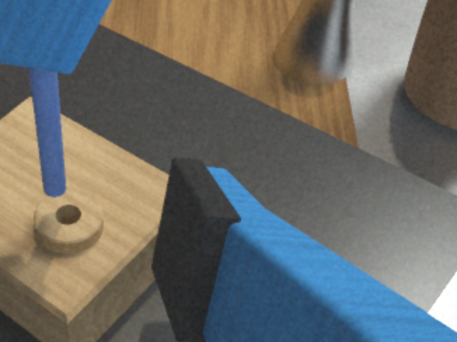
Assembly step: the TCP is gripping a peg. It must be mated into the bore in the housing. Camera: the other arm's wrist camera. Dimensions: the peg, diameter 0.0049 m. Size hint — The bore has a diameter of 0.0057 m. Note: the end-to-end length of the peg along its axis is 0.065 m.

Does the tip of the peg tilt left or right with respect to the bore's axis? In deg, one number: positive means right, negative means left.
-1
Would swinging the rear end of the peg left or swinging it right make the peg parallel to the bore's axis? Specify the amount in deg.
1 deg left
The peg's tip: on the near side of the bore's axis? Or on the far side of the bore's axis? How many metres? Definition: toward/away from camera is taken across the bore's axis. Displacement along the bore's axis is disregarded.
0.0013 m to the far side
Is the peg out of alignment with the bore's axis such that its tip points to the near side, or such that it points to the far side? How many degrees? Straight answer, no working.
2 deg to the far side
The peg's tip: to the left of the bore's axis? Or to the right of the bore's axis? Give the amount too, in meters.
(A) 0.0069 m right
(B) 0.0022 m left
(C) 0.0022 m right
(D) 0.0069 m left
B
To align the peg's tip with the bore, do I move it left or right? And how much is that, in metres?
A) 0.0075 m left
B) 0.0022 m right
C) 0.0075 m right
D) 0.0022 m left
B
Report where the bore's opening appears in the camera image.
(68,214)
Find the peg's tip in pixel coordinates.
(54,190)
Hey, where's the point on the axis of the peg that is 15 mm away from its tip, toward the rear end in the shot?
(49,140)
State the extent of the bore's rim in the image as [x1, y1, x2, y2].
[55, 204, 81, 224]
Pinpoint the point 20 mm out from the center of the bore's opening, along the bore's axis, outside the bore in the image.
(61,149)
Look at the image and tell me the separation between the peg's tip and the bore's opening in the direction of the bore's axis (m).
0.0070
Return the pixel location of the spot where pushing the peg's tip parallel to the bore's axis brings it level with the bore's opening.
(57,211)
